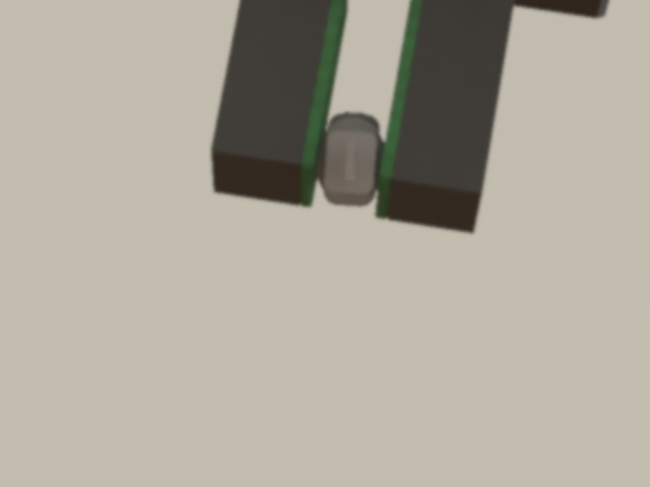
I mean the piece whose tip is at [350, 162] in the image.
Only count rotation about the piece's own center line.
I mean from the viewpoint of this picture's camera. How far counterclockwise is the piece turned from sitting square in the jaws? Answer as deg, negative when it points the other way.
5.2
